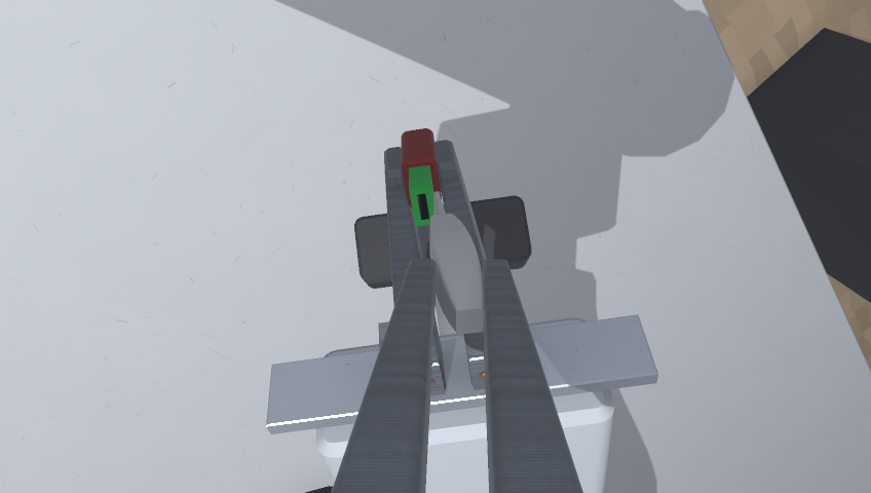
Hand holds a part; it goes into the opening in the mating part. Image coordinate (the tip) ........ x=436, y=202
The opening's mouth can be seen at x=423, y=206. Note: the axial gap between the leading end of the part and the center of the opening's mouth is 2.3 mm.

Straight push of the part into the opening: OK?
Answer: No. Tilt the part's back end 5° to the left, pivoting on its tip. Twist it 7° anticlockwise, as seen from its back end. Move the part 2.7 mm to the left and 1.9 mm away from the viewer. Then push it straight in.
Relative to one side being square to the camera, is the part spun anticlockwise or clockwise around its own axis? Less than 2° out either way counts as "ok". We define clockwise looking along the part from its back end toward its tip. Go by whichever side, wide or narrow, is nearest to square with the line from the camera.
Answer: Clockwise
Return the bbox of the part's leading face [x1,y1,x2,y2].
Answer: [433, 190, 439, 214]
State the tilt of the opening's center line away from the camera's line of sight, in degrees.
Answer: 29°
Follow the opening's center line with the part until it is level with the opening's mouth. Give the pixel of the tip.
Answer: x=435, y=197
